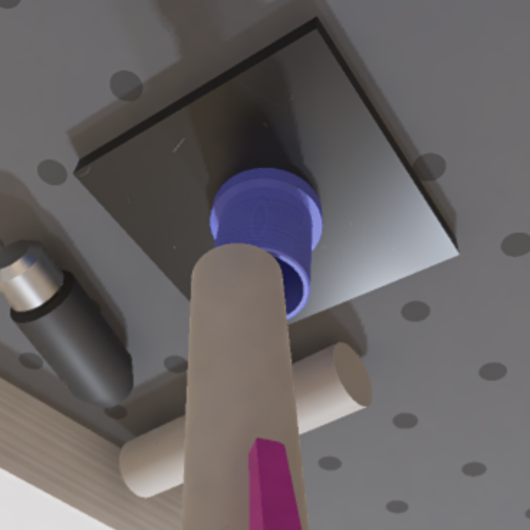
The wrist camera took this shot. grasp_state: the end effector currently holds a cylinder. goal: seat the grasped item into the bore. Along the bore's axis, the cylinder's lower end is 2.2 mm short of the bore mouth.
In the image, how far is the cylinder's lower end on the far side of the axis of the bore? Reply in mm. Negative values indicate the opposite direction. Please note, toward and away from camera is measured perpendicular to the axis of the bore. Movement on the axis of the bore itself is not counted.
-3
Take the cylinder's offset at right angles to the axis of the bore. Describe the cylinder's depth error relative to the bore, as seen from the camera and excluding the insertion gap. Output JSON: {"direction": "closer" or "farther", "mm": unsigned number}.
{"direction": "closer", "mm": 3}
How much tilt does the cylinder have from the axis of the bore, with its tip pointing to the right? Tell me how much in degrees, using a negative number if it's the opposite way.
-6
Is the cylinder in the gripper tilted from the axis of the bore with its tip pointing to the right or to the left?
Left
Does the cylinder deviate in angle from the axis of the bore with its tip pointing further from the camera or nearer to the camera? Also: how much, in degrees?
Further, 3°
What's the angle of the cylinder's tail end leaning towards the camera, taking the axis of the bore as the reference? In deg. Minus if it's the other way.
+3
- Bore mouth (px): (258, 288)
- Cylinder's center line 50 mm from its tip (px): (244, 497)
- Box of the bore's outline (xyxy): [213, 253, 303, 321]
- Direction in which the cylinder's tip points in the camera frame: [0.00, -0.61, 0.79]
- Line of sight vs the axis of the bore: 42°
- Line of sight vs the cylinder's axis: 38°
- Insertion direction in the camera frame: [0.12, -0.64, 0.76]
